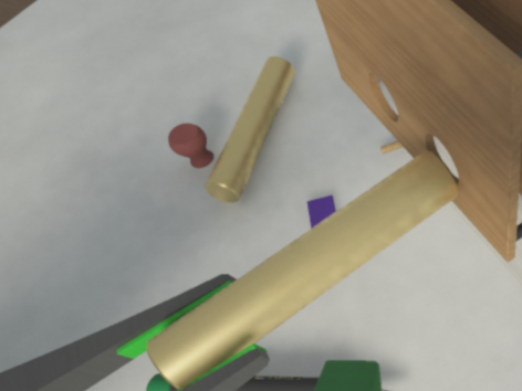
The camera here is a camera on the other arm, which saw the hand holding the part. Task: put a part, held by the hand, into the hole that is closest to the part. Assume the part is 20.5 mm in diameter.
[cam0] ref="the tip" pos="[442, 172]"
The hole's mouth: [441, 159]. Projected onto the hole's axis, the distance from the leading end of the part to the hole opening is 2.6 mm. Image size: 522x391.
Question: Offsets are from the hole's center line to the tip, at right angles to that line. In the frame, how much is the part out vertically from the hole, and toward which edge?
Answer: 4 mm, toward the bottom edge
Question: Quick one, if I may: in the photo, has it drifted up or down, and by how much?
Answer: Down, 4 mm
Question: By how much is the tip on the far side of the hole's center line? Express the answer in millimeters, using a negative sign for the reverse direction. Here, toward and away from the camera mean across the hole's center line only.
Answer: -1
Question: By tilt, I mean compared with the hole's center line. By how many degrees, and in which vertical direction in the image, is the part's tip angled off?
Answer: 4° up
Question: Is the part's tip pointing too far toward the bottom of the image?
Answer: No
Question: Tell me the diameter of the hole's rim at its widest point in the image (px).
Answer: 58 px
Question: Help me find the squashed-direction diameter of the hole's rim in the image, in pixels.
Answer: 18 px
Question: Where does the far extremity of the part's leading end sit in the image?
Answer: [436, 176]
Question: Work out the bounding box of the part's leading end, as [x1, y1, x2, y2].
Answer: [427, 151, 458, 193]
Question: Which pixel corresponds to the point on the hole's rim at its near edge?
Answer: [449, 154]
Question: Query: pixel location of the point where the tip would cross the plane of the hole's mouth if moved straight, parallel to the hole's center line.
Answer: [448, 169]
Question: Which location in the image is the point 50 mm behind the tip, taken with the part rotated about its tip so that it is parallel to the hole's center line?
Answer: [324, 245]
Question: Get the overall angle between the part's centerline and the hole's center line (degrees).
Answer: 4 deg
